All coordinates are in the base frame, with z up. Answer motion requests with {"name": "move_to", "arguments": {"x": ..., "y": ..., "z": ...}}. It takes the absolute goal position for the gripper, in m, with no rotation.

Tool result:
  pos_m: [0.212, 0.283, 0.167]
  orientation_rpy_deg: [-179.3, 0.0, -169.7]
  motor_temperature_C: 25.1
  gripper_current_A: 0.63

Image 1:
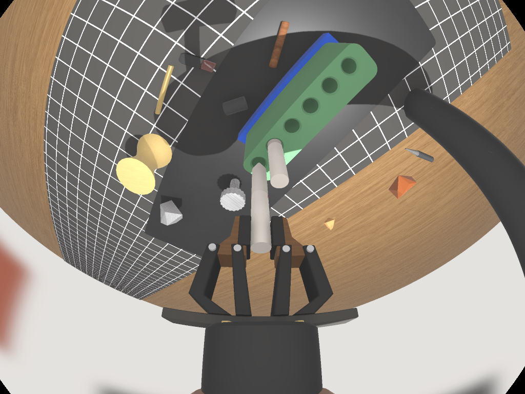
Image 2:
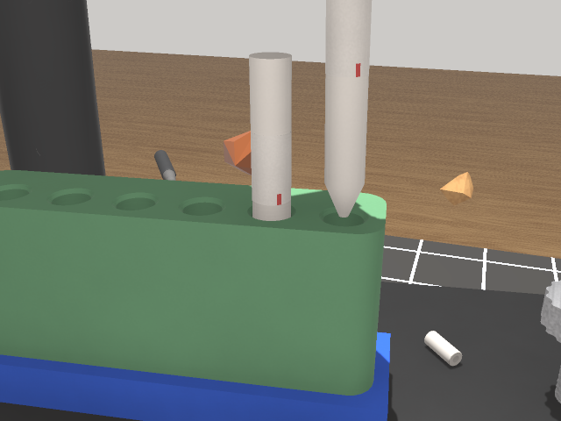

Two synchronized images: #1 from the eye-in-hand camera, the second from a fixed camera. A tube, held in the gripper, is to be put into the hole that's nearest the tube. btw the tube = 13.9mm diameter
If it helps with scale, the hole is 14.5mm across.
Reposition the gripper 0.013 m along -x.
{"name": "move_to", "arguments": {"x": 0.199, "y": 0.283, "z": 0.167}}
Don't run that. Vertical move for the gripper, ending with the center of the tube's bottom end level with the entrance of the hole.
{"name": "move_to", "arguments": {"x": 0.212, "y": 0.283, "z": 0.167}}
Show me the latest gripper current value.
0.63 A
